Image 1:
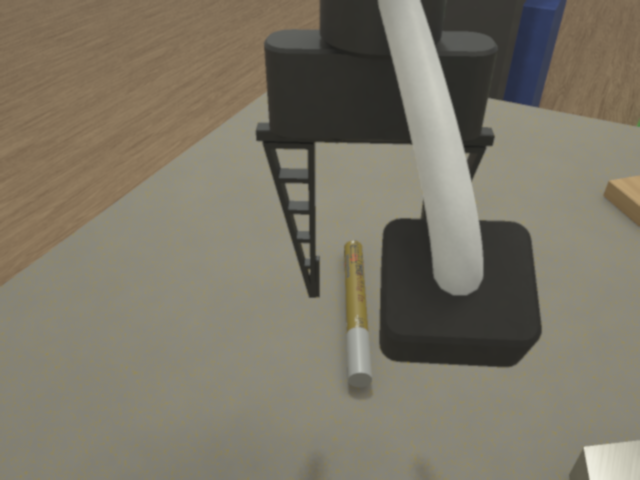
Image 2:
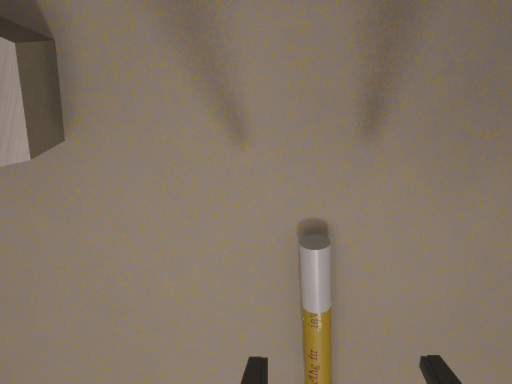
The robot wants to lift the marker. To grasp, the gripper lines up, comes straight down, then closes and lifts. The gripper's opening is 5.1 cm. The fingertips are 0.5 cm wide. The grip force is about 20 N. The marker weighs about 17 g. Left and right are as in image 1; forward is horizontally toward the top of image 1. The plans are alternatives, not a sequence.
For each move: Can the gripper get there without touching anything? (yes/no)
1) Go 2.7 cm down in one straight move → yes
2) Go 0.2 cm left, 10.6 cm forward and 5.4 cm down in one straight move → yes
